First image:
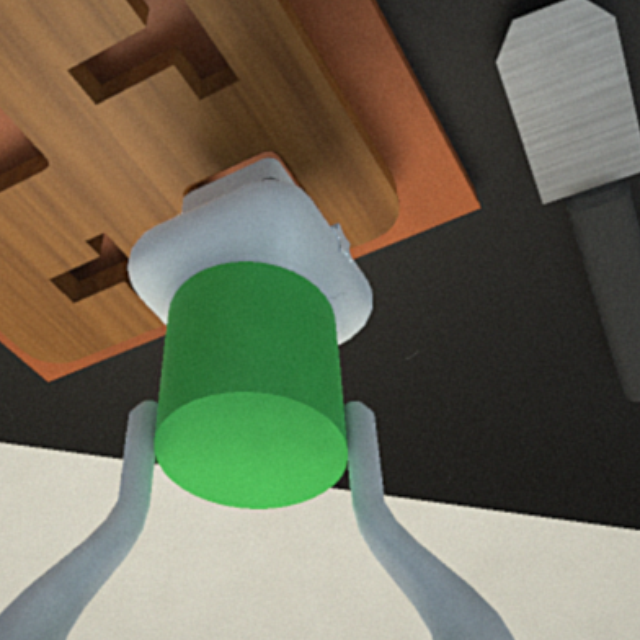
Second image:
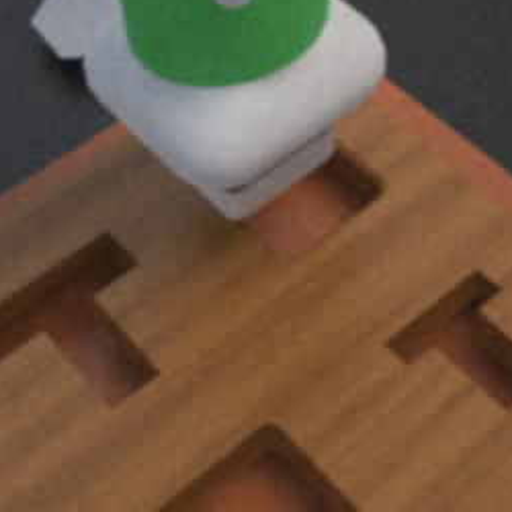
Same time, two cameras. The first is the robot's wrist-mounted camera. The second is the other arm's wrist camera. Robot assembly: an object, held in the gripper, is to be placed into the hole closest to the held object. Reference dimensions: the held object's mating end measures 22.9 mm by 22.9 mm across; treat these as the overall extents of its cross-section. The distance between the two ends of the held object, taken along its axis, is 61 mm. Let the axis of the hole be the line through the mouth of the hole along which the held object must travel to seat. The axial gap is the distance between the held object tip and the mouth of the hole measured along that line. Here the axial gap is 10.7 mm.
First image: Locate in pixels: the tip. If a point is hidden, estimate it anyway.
(253, 210)

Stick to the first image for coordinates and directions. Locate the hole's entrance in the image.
(253, 206)

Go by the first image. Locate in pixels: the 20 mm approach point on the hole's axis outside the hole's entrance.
(253, 267)

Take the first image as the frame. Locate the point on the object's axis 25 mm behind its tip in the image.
(252, 294)

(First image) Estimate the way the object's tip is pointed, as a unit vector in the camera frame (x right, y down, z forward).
[-0.01, -0.66, 0.75]

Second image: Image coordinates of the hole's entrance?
(294, 184)

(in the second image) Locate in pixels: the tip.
(245, 151)

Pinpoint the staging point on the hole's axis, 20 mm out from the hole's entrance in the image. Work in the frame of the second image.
(288, 107)

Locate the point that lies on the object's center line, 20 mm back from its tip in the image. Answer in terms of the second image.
(235, 70)

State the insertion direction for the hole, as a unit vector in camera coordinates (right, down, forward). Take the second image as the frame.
[0.06, 0.76, 0.64]

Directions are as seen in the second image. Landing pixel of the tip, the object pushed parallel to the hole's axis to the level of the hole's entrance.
(250, 191)

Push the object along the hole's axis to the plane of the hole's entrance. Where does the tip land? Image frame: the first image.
(253, 179)

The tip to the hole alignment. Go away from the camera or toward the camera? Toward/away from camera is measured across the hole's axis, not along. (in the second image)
Away

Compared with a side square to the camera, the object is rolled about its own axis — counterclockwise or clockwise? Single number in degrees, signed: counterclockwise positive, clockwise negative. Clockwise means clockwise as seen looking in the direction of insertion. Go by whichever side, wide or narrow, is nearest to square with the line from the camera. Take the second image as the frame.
33

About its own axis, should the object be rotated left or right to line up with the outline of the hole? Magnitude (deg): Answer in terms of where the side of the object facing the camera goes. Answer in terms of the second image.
0°

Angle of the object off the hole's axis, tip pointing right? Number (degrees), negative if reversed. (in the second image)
0

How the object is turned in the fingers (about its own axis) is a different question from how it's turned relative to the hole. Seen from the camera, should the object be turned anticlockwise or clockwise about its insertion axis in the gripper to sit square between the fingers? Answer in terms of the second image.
Clockwise

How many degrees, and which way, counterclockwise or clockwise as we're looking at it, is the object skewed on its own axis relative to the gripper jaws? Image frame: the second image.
31 degrees counterclockwise

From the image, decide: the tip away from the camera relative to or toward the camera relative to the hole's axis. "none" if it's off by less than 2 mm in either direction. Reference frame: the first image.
Toward

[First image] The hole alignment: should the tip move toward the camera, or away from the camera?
Away
